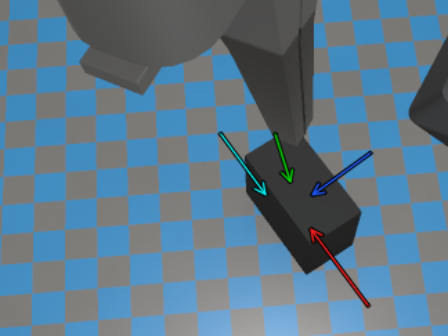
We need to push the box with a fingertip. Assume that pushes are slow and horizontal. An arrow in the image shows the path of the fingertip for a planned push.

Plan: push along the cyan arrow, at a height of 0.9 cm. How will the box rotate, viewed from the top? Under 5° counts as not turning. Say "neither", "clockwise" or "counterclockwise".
counterclockwise
